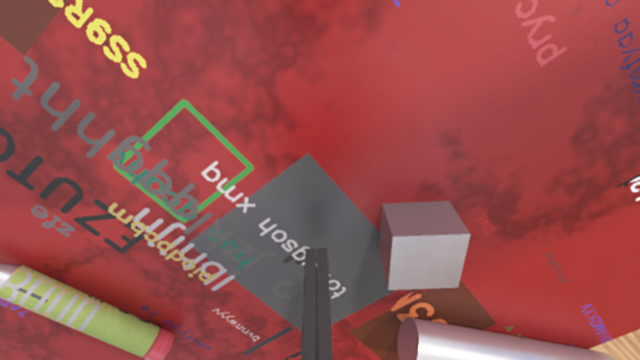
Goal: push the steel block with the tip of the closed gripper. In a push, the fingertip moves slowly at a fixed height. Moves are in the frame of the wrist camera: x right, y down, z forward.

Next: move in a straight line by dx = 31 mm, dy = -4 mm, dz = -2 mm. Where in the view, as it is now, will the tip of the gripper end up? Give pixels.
[395, 255]

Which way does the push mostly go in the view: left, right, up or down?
right

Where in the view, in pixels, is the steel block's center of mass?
[419, 244]

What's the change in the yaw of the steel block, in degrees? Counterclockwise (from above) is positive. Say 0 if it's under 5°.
0
